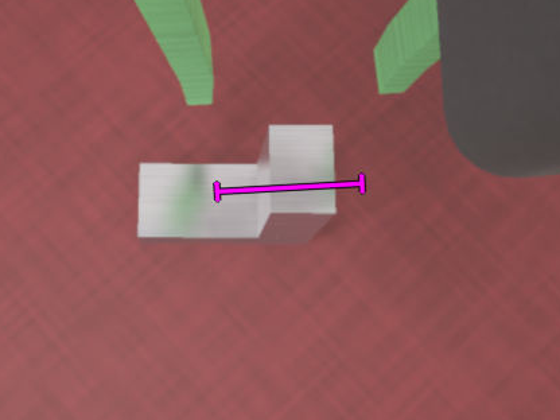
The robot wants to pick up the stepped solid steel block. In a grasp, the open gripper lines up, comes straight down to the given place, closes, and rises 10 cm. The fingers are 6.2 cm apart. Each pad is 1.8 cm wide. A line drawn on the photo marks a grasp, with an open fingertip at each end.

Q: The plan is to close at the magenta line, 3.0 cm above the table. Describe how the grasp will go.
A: It's held firmly, and lifts cleanly.
